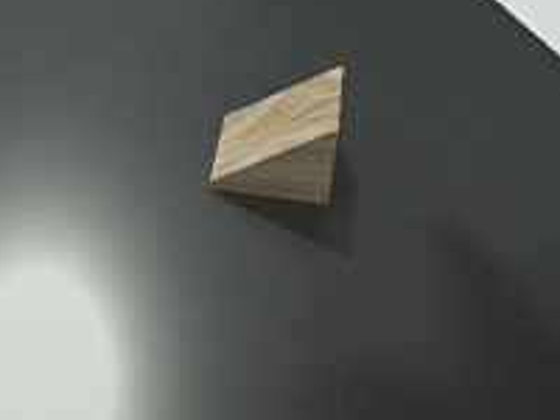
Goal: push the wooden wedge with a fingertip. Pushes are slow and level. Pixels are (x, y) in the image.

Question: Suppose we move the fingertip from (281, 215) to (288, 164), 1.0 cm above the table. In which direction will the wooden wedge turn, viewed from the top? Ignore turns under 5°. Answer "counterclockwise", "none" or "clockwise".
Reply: none
